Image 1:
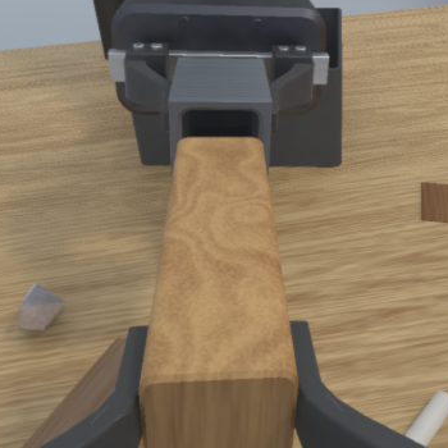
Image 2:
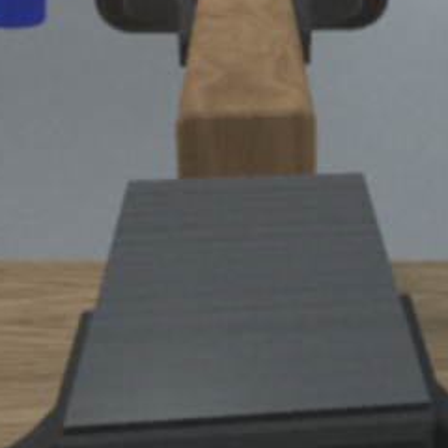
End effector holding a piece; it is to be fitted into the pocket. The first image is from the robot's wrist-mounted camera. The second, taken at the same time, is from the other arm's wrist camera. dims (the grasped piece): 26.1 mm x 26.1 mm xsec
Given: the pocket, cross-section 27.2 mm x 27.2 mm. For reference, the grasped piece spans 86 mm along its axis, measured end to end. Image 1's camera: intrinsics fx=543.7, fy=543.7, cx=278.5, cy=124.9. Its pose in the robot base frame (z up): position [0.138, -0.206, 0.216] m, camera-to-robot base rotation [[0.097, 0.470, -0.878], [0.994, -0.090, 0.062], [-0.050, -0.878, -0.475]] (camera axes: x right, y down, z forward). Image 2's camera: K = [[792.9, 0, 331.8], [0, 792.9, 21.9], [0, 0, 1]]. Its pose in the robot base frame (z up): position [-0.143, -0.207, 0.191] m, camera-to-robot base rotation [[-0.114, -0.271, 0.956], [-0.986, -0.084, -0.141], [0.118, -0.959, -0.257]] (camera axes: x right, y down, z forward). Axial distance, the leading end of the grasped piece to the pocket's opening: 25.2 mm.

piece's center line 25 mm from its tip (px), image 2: (246, 118)
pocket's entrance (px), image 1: (220, 146)
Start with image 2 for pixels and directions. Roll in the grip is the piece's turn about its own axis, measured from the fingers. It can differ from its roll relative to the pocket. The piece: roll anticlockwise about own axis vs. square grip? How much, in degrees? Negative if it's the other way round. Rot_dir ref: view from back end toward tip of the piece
0
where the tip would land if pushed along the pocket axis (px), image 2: (248, 254)
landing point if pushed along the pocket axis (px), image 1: (220, 137)
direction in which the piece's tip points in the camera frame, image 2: [0.11, 0.32, -0.94]
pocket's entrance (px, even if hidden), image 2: (249, 273)
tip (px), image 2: (247, 175)
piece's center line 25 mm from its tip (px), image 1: (220, 220)
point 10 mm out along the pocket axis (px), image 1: (220, 160)
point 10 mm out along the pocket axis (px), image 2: (248, 238)
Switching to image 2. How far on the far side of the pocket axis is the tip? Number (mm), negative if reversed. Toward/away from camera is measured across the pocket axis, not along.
-3.6
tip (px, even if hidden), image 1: (220, 173)
